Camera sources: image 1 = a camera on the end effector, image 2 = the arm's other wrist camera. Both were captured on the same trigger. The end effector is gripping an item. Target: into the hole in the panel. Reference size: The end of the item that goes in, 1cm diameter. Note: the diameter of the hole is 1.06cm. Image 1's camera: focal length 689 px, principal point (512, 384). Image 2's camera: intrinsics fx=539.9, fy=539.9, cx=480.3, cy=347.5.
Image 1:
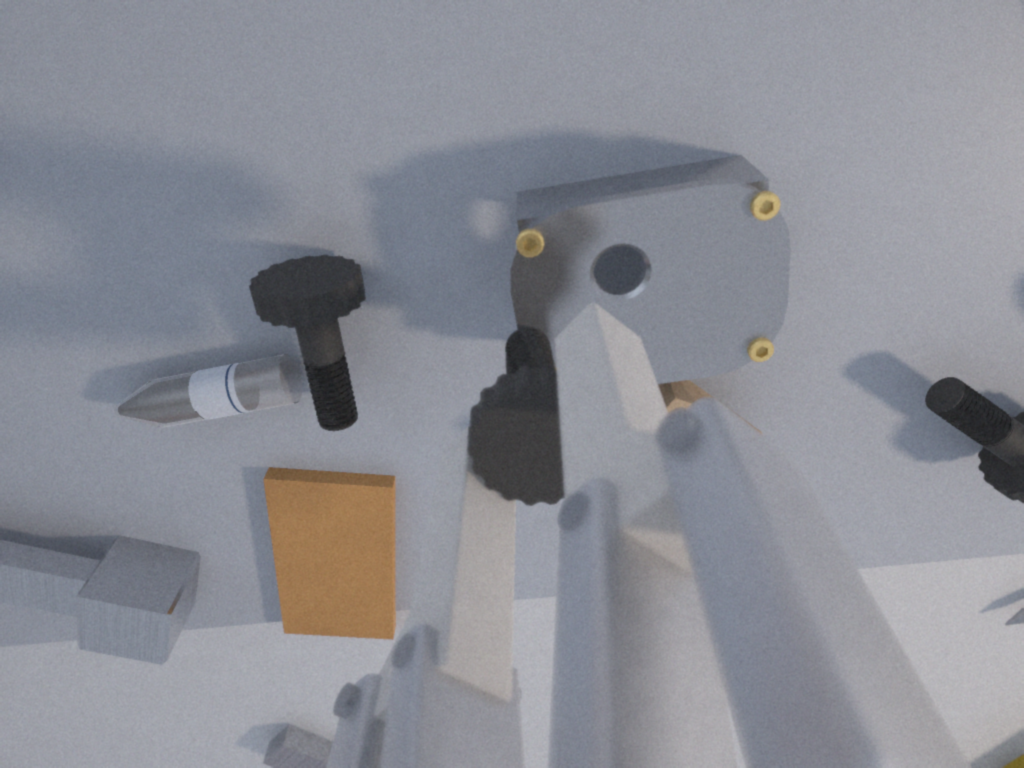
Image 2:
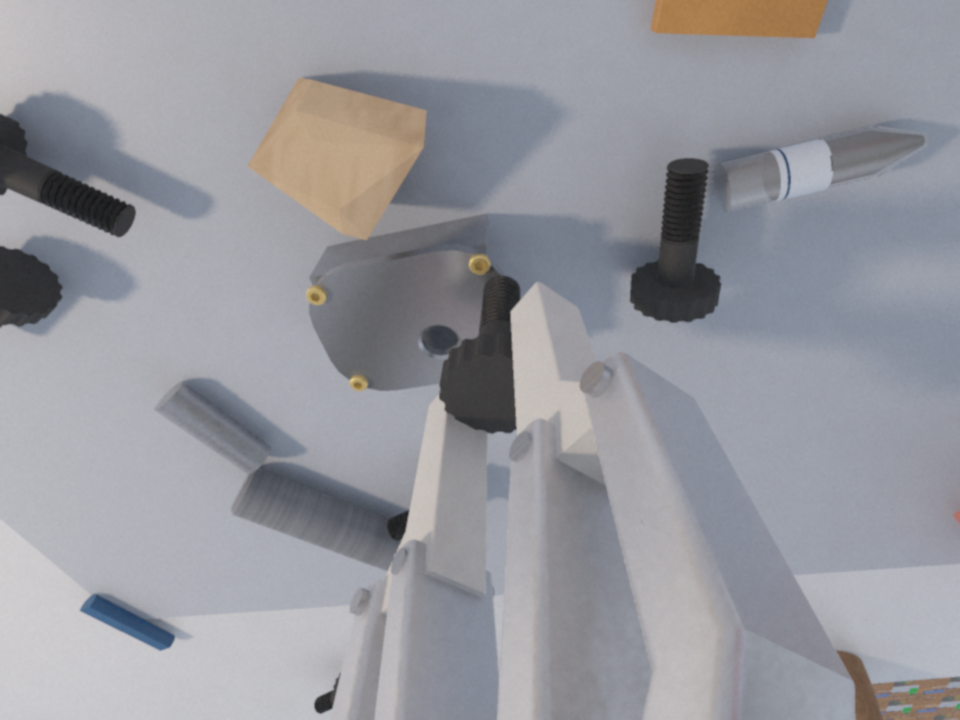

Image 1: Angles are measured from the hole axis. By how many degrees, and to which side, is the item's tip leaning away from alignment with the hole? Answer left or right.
3 degrees, left

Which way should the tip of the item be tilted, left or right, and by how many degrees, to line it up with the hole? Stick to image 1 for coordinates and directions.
Right, 3 degrees

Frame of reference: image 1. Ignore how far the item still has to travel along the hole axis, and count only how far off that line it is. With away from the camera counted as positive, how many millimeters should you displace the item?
-12.8 mm

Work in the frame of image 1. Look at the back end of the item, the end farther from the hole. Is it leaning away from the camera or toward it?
Toward it

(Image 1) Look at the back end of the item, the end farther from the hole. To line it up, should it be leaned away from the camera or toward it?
Away

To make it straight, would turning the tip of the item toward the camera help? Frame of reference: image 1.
Yes

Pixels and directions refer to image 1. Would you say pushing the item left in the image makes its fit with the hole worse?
Yes

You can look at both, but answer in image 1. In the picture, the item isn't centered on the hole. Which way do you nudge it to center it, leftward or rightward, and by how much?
Rightward, 21.5 mm
